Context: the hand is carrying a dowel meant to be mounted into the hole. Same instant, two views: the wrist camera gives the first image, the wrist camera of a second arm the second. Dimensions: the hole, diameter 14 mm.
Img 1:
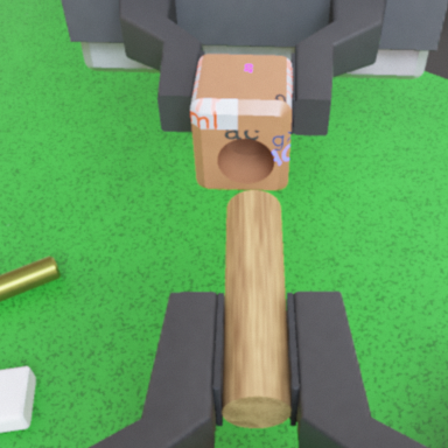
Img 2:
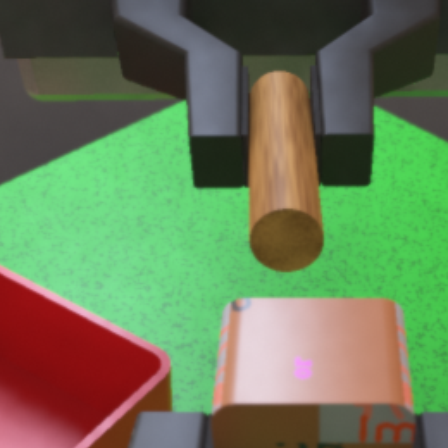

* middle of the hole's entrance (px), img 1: (245, 161)
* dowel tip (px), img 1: (253, 210)
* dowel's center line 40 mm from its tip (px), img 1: (256, 374)
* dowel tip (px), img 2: (286, 241)
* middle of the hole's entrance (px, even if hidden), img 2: (304, 377)
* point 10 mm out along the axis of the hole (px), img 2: (305, 330)
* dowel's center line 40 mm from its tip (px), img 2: (280, 118)
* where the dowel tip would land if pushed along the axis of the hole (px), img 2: (283, 342)
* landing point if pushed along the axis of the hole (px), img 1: (257, 141)
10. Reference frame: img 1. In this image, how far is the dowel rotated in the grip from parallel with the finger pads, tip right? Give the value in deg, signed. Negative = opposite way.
0
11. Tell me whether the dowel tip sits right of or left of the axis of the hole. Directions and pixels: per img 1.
right
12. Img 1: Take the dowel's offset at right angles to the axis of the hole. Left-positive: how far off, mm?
-2.5 mm
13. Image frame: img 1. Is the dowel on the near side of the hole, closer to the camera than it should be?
Yes
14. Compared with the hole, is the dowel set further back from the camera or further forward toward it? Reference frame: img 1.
Further forward
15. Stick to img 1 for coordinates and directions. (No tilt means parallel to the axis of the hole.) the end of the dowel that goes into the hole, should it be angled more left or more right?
right
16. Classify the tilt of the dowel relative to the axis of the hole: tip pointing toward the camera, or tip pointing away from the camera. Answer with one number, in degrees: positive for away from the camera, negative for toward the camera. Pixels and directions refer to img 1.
-1
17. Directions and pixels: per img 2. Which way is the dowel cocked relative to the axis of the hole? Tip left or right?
right
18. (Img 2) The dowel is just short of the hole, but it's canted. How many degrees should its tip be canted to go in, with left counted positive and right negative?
+3°
